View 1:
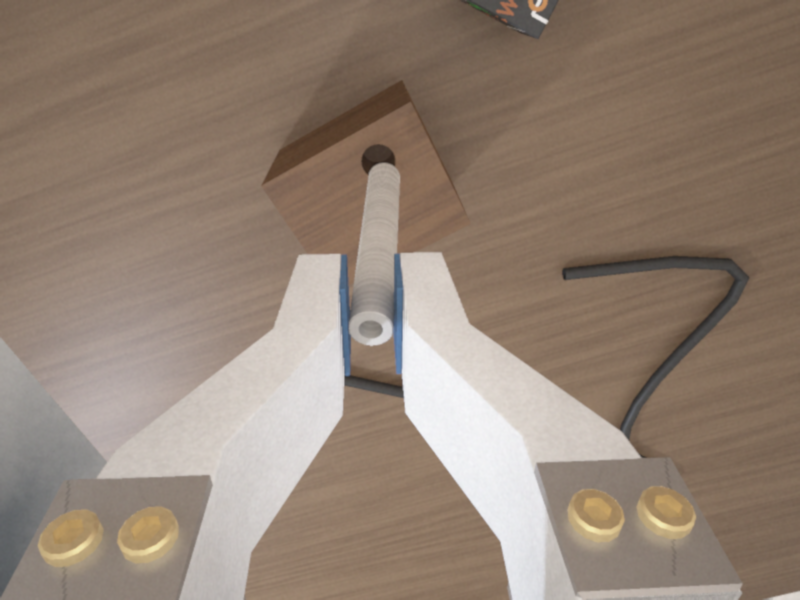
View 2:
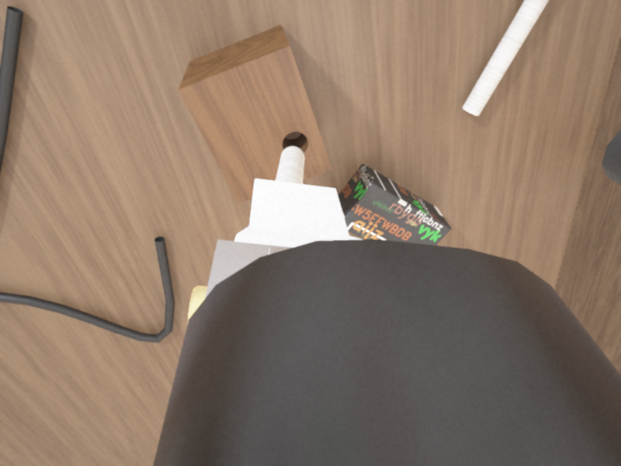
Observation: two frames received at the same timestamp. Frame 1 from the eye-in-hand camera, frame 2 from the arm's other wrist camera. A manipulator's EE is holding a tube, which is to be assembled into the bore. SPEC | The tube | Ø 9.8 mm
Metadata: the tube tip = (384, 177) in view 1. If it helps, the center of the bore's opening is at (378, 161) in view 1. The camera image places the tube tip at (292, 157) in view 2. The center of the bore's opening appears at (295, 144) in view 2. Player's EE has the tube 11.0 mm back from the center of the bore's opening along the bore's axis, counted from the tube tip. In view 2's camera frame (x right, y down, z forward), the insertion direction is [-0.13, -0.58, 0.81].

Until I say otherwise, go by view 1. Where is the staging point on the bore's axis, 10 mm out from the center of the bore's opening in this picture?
(379, 170)
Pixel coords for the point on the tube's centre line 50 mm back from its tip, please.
(375, 271)
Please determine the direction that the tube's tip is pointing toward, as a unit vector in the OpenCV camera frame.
[0.02, -0.64, 0.77]
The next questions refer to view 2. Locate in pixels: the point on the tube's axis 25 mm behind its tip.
(289, 180)
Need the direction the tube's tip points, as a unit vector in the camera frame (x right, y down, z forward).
[0.01, -0.50, 0.87]
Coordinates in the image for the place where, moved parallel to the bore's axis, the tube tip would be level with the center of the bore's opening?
(290, 147)
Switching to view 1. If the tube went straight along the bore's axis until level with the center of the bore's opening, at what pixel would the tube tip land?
(383, 167)
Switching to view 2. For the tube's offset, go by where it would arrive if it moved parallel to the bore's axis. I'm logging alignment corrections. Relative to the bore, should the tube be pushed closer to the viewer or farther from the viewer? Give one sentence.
It should be pushed closer to the viewer.
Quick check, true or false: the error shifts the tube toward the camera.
False
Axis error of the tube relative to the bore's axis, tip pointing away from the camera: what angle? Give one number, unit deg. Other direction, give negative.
7
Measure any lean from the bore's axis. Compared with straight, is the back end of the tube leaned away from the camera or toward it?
Toward the camera
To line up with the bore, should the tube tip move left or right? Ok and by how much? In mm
right, 2.4 mm
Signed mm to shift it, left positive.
-2.4 mm
